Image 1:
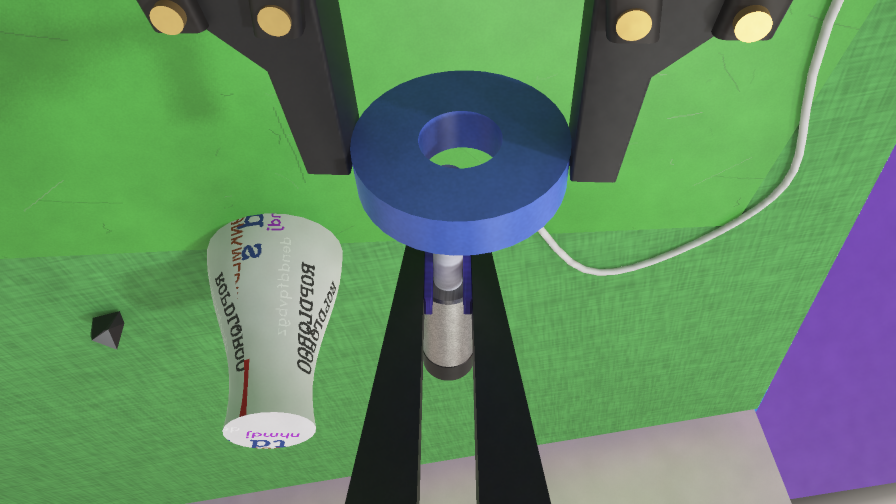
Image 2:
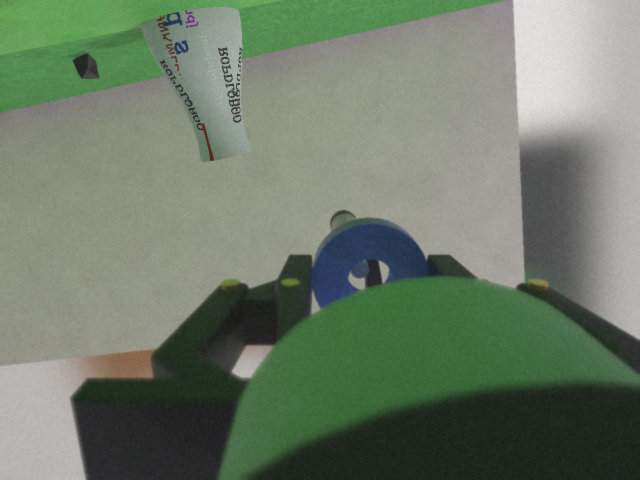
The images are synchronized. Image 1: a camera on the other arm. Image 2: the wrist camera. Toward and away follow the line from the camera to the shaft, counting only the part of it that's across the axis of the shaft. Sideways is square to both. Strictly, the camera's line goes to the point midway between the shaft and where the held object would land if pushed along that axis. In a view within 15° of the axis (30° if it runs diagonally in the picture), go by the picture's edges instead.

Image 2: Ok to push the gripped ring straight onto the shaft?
Yes. It's lined up and straight, so slide it straight on.
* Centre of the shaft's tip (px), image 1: [447, 176]
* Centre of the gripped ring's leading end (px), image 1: [461, 174]
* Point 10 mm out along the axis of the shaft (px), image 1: [447, 135]
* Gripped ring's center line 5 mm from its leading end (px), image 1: [460, 154]
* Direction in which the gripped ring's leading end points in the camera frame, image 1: [0.04, 0.63, 0.78]
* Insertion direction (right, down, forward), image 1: [0.00, 0.62, 0.78]
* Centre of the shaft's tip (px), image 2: [359, 269]
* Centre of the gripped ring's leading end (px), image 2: [367, 271]
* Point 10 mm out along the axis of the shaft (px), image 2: [363, 280]
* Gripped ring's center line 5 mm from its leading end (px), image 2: [369, 276]
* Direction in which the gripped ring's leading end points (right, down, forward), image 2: [0.00, -0.28, 0.96]
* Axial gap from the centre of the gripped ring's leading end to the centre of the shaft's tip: 1 mm
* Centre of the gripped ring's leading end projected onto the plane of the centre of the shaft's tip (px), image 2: [367, 270]
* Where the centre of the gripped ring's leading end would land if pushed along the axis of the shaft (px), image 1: [461, 178]
